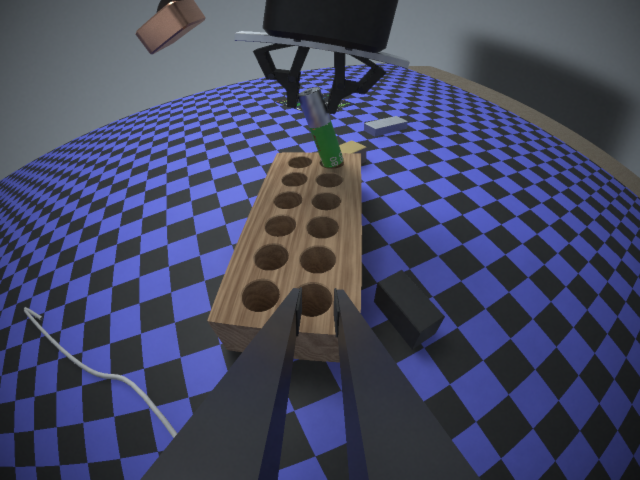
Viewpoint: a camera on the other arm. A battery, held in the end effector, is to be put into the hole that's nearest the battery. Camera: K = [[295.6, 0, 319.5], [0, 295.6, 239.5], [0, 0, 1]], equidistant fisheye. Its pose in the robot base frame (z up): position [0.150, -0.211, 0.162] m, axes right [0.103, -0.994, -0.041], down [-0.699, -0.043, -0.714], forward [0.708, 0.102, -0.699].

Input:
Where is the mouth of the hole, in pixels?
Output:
(331, 162)

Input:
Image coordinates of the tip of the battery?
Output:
(333, 162)

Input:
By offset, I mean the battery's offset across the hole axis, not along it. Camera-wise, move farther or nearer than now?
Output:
Farther

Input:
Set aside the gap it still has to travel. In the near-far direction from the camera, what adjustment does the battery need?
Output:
Move it farther from the camera.

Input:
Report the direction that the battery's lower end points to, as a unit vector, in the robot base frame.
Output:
[0.01, -0.27, -0.96]

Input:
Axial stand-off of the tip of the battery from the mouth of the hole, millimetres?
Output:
2.4 mm

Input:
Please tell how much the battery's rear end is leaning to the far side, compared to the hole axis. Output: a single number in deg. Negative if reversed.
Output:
1

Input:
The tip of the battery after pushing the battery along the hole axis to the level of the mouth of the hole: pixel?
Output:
(333, 164)

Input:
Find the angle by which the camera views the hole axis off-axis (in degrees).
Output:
61

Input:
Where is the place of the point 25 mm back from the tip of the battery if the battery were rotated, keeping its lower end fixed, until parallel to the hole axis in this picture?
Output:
(332, 135)

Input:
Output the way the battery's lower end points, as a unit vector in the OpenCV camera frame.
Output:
[0.31, 0.69, 0.65]

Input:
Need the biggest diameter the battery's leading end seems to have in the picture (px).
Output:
21

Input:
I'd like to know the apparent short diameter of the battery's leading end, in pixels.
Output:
10

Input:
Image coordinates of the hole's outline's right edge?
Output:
(344, 162)

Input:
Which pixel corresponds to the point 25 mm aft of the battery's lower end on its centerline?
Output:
(324, 136)

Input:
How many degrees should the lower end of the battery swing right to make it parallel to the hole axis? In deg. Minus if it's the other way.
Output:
-16

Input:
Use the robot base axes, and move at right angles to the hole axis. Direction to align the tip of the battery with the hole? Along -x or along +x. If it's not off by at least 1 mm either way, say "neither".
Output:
+x

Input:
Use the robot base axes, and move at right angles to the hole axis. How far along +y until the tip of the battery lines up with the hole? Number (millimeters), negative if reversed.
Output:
1.4

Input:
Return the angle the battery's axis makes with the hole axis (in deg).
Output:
16
